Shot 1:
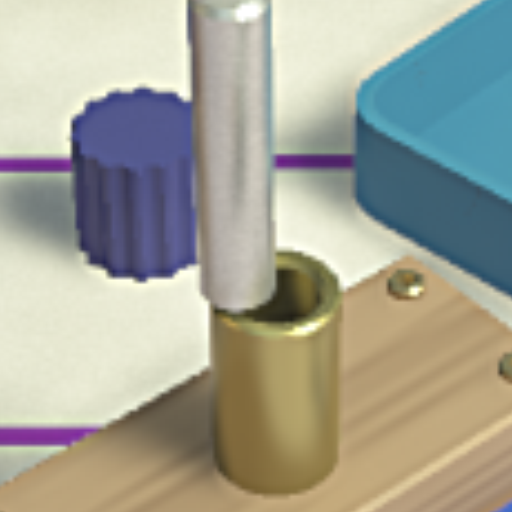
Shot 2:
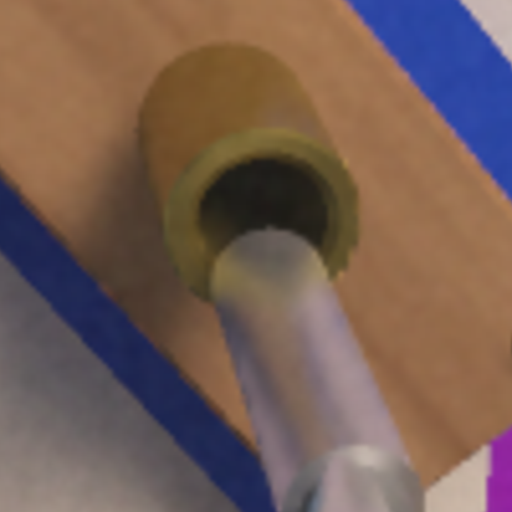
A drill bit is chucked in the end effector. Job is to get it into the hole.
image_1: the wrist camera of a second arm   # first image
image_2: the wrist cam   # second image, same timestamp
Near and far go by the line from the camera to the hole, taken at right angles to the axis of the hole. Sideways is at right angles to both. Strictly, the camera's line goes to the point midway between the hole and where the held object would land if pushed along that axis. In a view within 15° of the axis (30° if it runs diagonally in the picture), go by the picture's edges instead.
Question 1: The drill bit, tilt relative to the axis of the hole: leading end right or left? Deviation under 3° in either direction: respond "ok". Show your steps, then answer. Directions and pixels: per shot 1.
Leading end at x=236, y=290
30 mm back along its center line: x=231, y=72
If it were straight, that would be at x=232, y=72
The difference has a component of 1.5 px left
At about 9.77 px/mm, that's 1.5 / 9.77 = 0.2 mm
Its tail end leans asin(0.2 / 30) = 0° that way
Answer: ok
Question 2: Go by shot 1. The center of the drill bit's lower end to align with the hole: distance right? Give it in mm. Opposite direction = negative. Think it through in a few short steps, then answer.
Leading end at x=236, y=290, hole at x=274, y=289
Gap along the axis ≈ 0.2 mm
Pushed straight in, it lands at x=237, y=291
Its miss has a component of 38.0 px left
Scale that way ≈ 9.05 px/mm
Offset = 38.0 / 9.05 = 4.2 mm
Answer: 4.2
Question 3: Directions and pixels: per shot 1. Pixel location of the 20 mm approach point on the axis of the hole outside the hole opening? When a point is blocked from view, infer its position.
x=274, y=147
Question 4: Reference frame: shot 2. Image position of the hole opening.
x=263, y=225
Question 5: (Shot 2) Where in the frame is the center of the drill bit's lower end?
x=266, y=279
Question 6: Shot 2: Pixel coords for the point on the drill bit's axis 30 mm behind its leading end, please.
x=328, y=444
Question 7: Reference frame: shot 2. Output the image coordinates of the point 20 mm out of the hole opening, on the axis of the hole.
x=301, y=322
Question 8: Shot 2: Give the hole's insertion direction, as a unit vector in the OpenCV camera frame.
[0.00, -0.40, 0.92]
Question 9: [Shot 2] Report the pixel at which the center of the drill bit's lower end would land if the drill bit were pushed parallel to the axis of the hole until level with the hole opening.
x=265, y=278
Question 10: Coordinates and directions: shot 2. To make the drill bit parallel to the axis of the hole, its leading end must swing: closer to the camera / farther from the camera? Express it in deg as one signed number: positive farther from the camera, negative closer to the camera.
0
